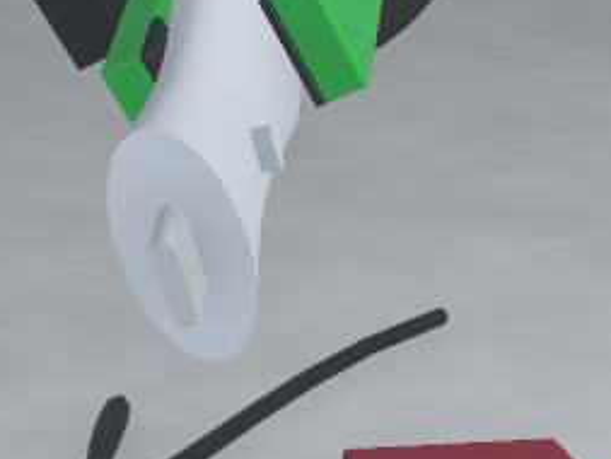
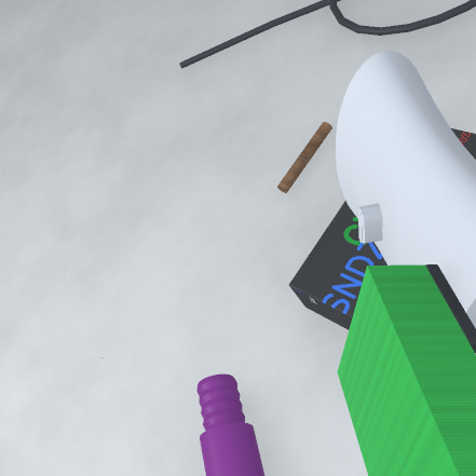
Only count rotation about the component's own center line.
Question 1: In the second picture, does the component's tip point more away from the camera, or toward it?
Away

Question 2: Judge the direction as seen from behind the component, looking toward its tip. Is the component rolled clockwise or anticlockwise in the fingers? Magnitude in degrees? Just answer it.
12.8° anticlockwise
